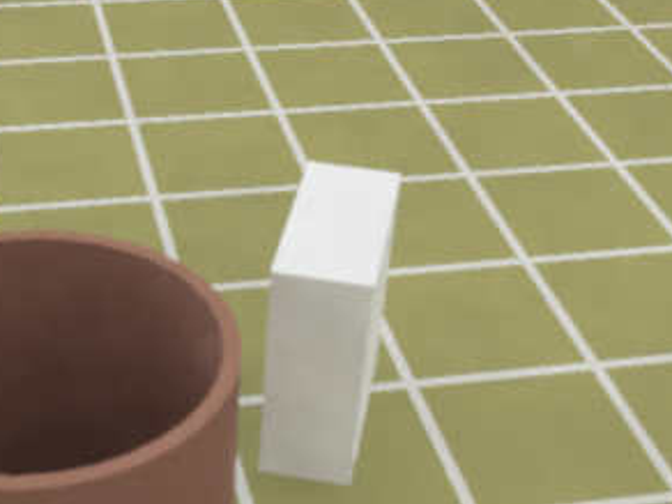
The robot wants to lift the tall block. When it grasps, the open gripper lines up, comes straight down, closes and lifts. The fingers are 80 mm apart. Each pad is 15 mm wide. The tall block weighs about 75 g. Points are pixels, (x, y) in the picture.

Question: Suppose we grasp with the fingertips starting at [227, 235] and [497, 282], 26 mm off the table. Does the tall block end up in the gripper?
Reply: No.
